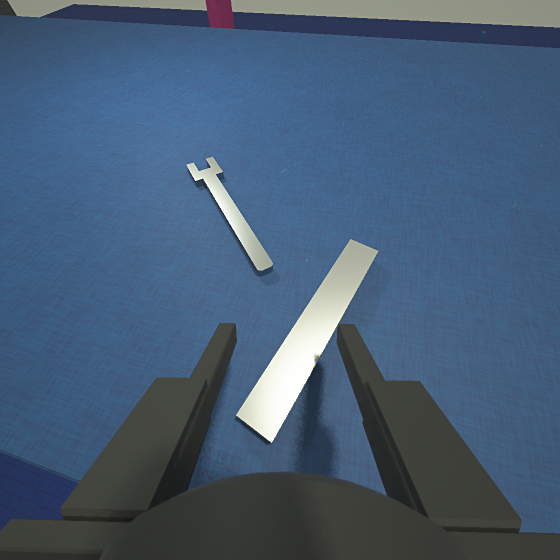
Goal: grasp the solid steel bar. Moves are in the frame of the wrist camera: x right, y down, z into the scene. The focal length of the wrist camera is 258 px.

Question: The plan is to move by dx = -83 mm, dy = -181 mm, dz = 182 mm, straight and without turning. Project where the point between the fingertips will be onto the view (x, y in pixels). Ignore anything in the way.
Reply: [221, 170]

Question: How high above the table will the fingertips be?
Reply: 8 mm

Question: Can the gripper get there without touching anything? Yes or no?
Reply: No

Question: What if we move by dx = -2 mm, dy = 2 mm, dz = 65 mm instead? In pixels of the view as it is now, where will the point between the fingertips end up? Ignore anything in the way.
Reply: [282, 320]

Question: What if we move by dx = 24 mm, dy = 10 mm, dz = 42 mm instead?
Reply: [315, 335]
